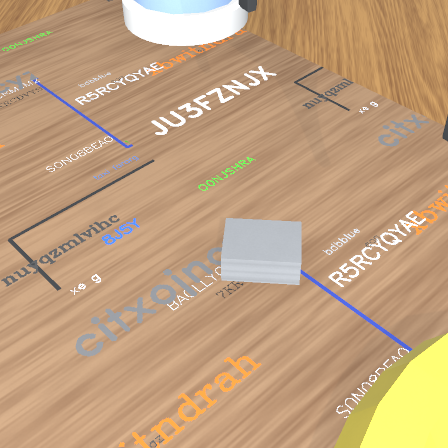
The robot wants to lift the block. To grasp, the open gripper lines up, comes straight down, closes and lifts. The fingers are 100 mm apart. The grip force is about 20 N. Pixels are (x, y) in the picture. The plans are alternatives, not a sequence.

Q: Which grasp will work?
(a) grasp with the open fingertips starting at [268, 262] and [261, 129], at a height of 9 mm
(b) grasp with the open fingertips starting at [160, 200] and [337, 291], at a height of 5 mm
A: (b)

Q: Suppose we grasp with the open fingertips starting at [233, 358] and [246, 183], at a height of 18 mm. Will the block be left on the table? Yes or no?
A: Yes

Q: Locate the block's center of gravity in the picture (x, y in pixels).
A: [261, 250]

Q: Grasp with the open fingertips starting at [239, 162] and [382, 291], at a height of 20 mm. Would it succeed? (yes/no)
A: no

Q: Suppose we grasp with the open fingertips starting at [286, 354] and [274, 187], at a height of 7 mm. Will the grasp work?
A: Yes.

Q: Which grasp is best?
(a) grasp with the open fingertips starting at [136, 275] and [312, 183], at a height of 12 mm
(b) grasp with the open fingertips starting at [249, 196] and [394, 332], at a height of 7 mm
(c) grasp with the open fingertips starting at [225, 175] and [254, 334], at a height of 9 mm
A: (c)

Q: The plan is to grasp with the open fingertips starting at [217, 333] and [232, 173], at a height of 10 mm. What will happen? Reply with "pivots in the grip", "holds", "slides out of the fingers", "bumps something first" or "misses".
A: holds

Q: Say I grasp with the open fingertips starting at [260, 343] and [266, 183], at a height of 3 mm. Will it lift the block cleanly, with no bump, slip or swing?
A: Yes.

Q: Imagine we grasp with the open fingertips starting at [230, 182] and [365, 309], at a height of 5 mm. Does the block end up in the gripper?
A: No

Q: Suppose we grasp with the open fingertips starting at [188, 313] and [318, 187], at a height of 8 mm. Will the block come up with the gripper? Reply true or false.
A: true
